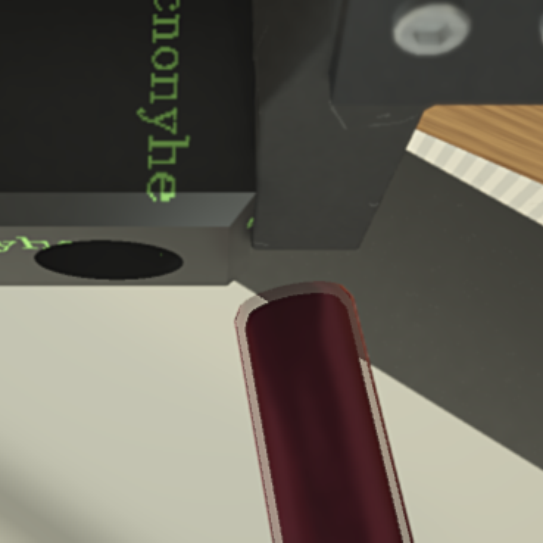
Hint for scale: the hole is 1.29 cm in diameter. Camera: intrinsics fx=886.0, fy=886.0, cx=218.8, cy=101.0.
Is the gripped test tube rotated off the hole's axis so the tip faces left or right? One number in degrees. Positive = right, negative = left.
-9
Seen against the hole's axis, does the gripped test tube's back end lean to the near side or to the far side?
near side
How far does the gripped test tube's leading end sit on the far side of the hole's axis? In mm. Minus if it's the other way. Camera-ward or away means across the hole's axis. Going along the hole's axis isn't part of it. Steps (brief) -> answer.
Tip at (292, 301), hole at (109, 261)
Gap along the axis ≈ 1.8 mm
Pushed straight in, it lands at (291, 282)
Its miss has a component of 20.5 px to the far side
Scale that way ≈ 2.85 px/mm
Offset = 20.5 / 2.85 = 7.2 mm
Answer: 7.2
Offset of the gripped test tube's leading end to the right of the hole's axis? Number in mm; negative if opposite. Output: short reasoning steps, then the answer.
Tip at (292, 301), hole at (109, 261)
Gap along the axis ≈ 1.8 mm
Pushed straight in, it lands at (291, 282)
Its miss has a component of 182.0 px right
Scale that way ≈ 11.08 px/mm
Offset = 182.0 / 11.08 = 16.4 mm
Answer: 16.4
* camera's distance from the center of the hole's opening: 7.8 cm
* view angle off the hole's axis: 75°
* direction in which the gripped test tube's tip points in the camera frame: [-0.16, -0.85, 0.51]
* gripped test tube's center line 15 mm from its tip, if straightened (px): (298, 476)
